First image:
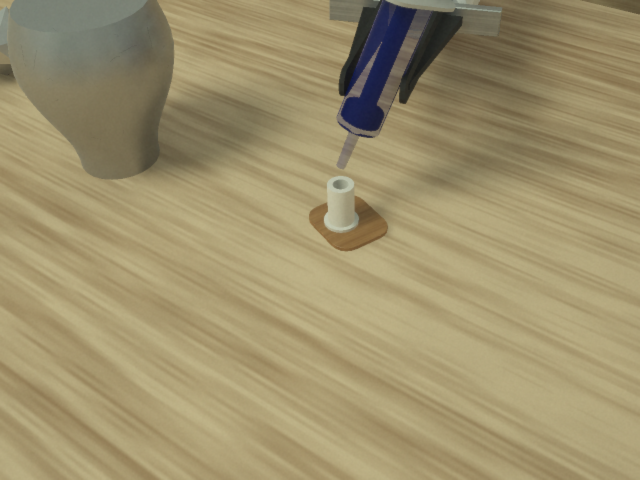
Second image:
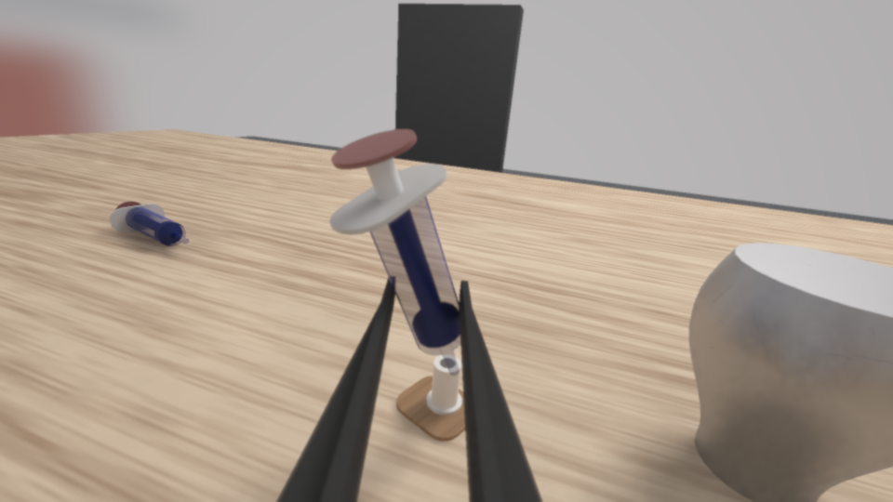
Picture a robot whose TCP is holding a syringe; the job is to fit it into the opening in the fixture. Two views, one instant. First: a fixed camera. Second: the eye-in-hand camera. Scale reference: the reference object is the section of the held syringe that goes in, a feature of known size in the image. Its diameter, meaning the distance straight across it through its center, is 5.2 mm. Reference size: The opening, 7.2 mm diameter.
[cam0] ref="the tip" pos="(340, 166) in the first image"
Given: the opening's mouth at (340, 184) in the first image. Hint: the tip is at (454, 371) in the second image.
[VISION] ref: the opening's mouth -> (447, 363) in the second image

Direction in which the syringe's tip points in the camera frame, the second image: [0.24, 0.81, 0.54]
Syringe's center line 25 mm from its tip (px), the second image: (439, 329)
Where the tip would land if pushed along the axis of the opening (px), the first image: (340, 171)
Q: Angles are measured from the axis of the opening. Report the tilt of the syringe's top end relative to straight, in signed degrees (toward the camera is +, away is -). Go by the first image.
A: -6°
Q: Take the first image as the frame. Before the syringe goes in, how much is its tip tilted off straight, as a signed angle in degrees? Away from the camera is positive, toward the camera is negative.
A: -6°
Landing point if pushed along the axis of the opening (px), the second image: (454, 377)
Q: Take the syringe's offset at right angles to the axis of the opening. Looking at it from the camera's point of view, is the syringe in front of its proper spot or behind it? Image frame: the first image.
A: behind
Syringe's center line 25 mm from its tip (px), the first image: (360, 119)
